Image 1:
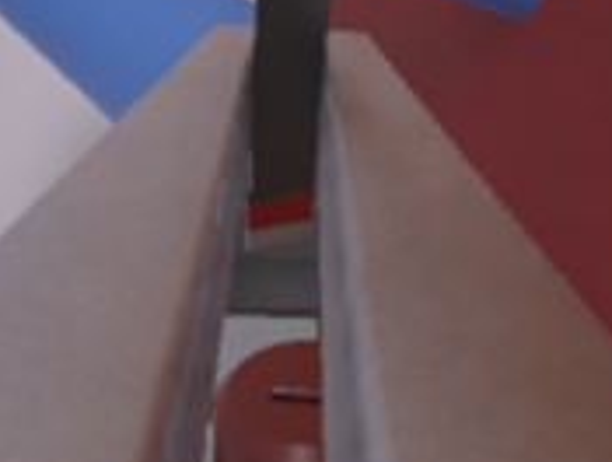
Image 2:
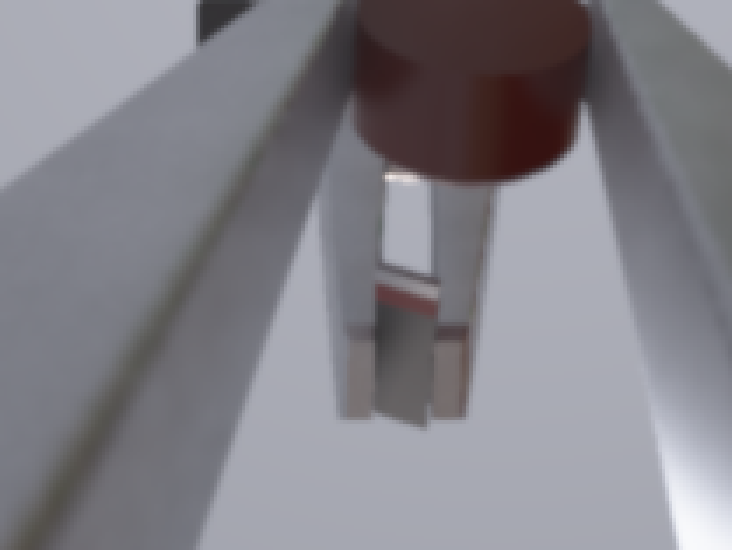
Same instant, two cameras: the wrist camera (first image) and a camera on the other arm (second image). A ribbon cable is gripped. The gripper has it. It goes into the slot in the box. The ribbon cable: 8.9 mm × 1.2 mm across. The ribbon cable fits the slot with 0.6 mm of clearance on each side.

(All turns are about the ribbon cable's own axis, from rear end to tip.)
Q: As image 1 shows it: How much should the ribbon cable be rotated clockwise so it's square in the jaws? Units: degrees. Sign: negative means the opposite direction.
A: +17
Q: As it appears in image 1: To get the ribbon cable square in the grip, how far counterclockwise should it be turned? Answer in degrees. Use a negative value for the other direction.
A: -17
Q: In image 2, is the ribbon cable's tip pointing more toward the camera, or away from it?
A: toward
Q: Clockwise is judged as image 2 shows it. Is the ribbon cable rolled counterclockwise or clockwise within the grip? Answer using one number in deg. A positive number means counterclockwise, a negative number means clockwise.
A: -17
